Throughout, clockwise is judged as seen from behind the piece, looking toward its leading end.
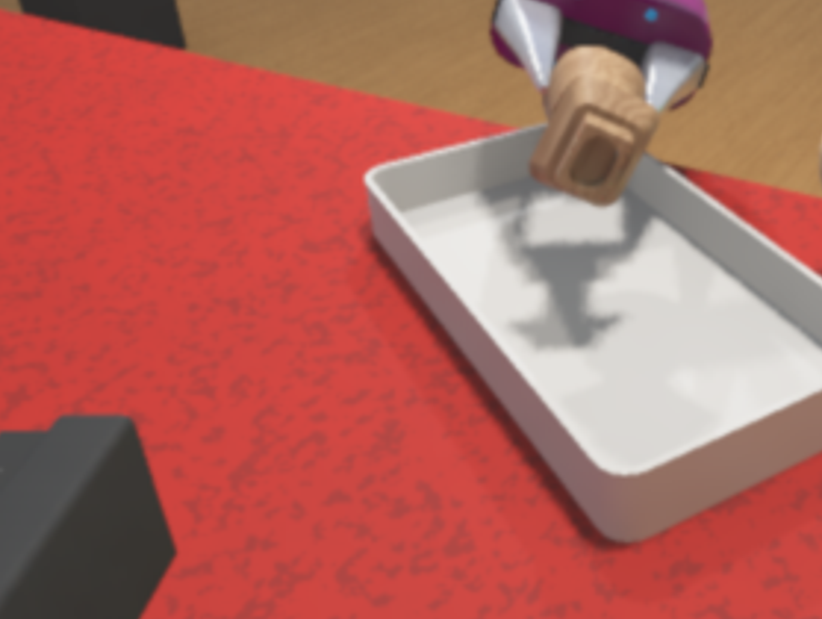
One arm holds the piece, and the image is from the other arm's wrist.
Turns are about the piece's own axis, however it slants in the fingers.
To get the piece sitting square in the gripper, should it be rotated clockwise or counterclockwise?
clockwise

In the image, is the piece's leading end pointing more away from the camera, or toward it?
toward
